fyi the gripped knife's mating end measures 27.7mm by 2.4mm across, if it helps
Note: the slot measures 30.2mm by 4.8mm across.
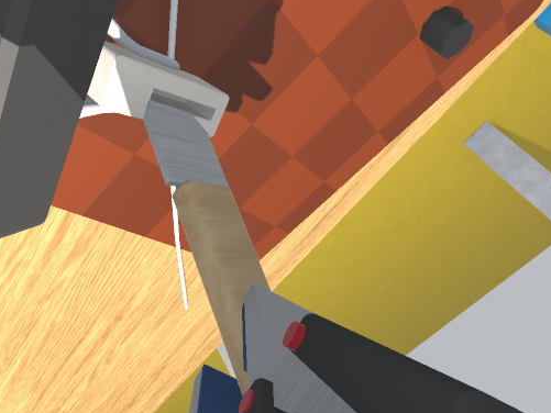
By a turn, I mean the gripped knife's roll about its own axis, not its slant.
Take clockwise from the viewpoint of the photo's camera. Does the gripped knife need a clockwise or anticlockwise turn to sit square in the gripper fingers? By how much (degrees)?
Clockwise, 6°
